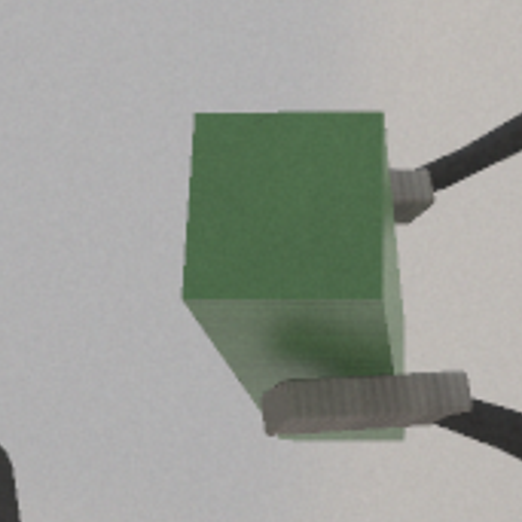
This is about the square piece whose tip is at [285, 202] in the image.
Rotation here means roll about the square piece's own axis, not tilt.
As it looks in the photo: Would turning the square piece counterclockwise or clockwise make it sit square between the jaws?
counterclockwise
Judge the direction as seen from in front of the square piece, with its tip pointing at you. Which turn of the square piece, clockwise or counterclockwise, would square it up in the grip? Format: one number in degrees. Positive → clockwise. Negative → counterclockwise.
-9
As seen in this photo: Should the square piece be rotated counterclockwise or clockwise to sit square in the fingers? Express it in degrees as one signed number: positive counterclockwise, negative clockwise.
9
